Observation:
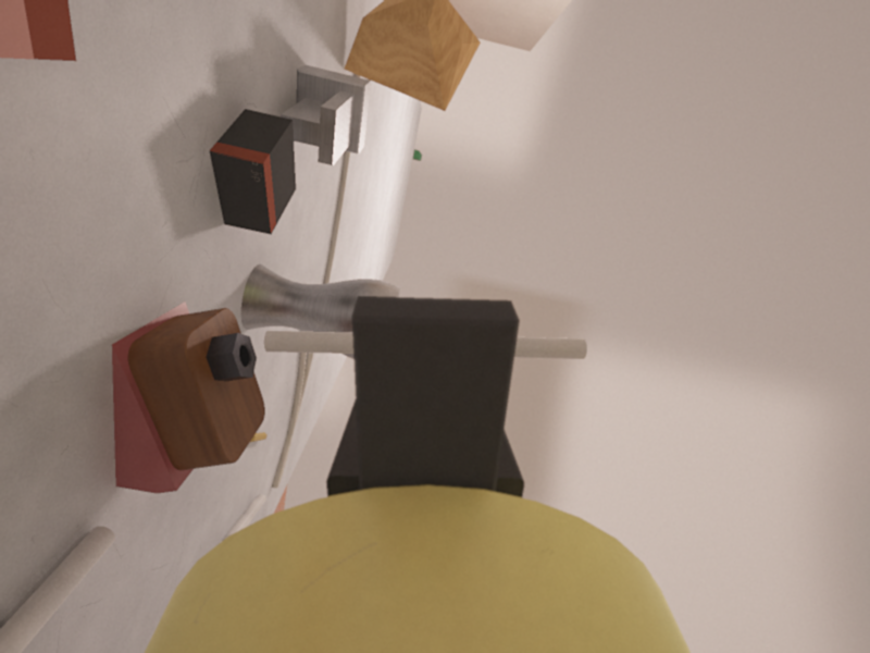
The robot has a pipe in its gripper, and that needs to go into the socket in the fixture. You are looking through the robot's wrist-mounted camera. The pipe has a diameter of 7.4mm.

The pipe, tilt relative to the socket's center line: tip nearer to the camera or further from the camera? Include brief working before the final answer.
If it were straight, the pipe would be seen about 66° from end-on
It's seen about 72° from end-on
Its back end leans 72 - 66 = 6° further from the camera, so its tip points nearer to the camera
=> Nearer
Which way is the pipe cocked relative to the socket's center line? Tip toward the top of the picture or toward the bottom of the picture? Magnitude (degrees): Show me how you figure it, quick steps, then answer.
Tip at (267, 341)
50 mm back along its center line: (411, 344)
If it were straight, that would be at (408, 319)
The difference has a component of 25.9 px toward the bottom of the picture
At about 2.88 px/mm, that's 25.9 / 2.88 = 9.0 mm
Its back end leans asin(9.0 / 50) = 10° that way, so its tip points toward the top of the picture
=> Up, 10°
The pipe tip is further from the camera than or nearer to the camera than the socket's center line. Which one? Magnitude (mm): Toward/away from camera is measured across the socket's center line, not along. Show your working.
Tip at (267, 341), socket at (245, 355)
Gap along the axis ≈ 7.2 mm
Pushed straight in, it lands at (247, 344)
Its miss has a component of 3.7 px further from the camera
Scale that way ≈ 1.36 px/mm
Offset = 3.7 / 1.36 = 2.7 mm
=> Further, 2.7 mm
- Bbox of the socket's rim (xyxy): [239, 344, 250, 366]
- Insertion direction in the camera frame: [-0.99, 0.15, 0.06]
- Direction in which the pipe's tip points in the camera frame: [-1.00, -0.03, -0.04]
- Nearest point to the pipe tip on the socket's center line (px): (265, 352)
